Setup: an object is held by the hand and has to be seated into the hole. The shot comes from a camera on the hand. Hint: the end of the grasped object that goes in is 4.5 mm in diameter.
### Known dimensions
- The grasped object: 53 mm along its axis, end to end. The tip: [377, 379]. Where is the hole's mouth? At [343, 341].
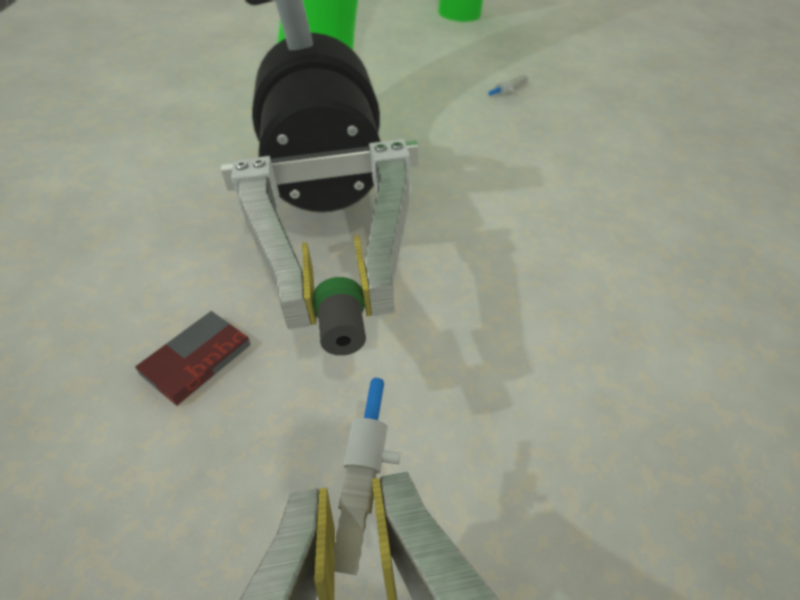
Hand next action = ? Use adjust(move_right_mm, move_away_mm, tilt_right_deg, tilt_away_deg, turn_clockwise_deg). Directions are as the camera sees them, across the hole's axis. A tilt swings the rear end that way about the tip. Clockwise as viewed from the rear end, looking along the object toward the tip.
adjust(-9.2, -1.8, 18, -17, 0)
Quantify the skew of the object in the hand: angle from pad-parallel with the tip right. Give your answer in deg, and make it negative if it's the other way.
18
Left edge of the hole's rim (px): [335, 342]
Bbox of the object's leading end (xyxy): [372, 377, 383, 381]
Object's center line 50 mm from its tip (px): [346, 559]
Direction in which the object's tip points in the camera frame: [0.15, -0.85, 0.51]
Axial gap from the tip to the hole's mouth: 16.5 mm
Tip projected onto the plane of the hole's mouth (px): [371, 340]
